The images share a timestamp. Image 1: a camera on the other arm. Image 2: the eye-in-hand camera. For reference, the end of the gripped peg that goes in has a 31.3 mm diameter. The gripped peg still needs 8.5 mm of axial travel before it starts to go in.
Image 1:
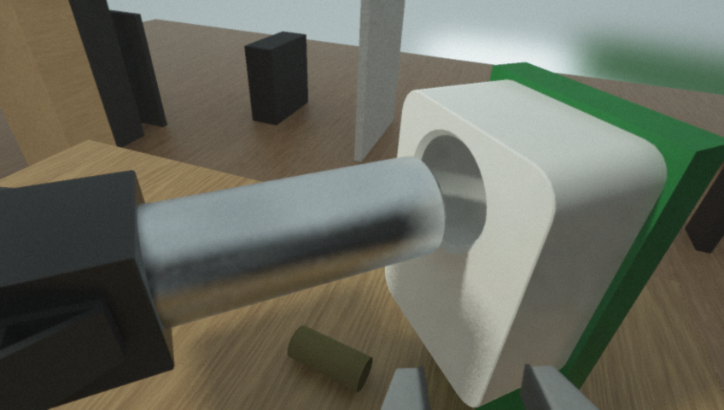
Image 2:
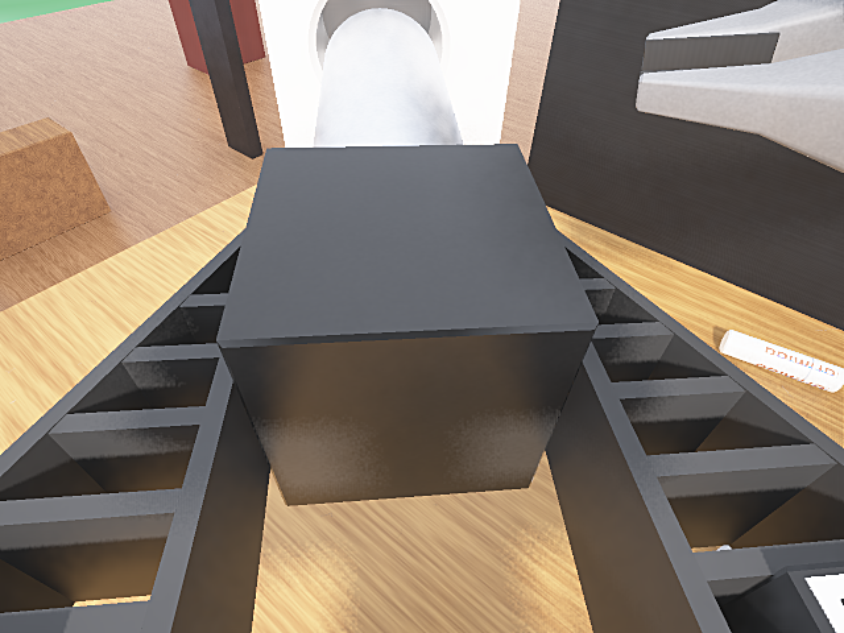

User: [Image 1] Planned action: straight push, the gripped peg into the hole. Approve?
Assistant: Not yet. Shift the gripped peg 1.9 mm up in the image. Then guide it straight in.
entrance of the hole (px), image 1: (444, 192)
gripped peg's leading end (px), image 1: (420, 204)
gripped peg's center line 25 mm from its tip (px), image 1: (347, 221)
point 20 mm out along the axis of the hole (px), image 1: (388, 205)
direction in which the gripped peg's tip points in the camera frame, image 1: [0.91, -0.20, 0.35]
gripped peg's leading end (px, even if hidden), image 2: (381, 70)
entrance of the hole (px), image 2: (380, 50)
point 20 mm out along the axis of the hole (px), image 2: (382, 78)
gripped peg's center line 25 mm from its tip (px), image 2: (385, 110)
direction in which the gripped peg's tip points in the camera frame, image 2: [-0.09, -0.72, 0.69]
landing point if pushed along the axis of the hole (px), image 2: (380, 59)
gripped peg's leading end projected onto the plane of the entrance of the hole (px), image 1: (443, 199)
